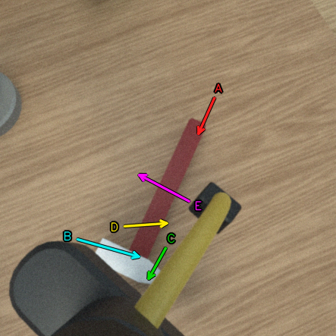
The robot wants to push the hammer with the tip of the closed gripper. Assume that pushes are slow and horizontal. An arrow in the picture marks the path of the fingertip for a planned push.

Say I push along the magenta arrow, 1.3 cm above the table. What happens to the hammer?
It slides, and turns counterclockwise by about 30° (seen from above).
